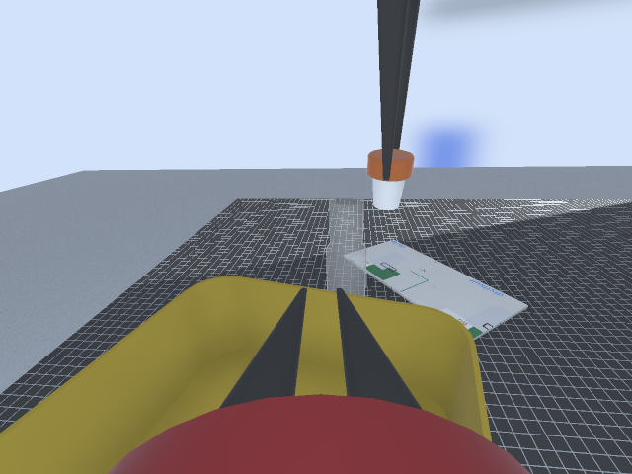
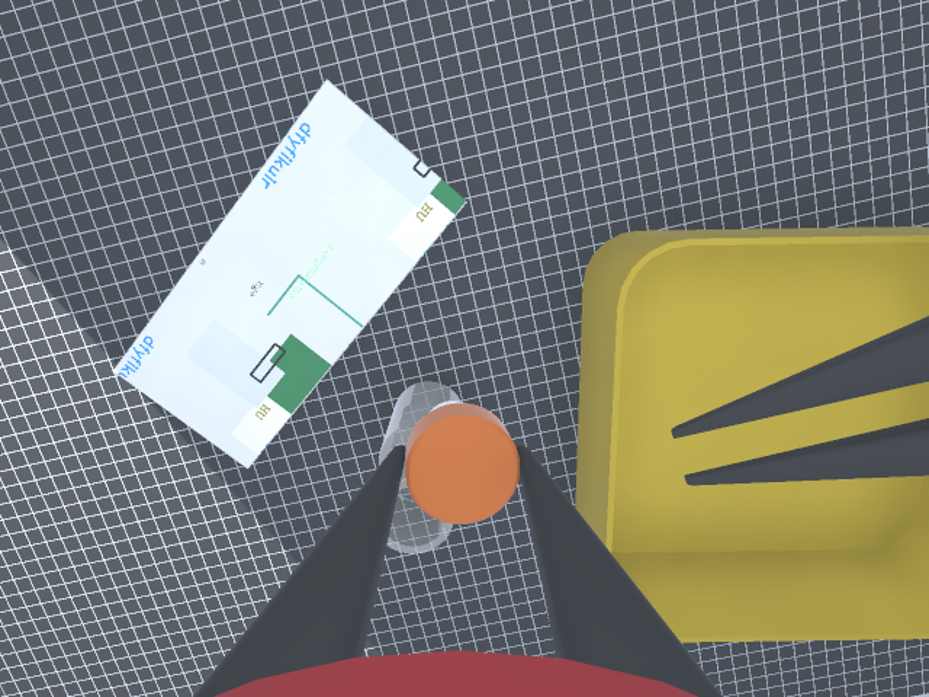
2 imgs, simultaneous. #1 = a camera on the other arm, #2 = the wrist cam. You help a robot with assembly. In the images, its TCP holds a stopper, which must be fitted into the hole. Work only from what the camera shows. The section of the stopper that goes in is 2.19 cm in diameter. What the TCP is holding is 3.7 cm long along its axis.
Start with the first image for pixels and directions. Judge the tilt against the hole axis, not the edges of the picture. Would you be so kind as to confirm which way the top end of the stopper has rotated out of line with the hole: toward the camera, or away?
Toward

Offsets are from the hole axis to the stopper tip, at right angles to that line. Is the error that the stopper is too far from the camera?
No

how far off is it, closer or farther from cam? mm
closer, 20.2 mm

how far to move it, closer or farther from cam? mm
farther, 20.2 mm

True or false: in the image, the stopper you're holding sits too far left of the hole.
False
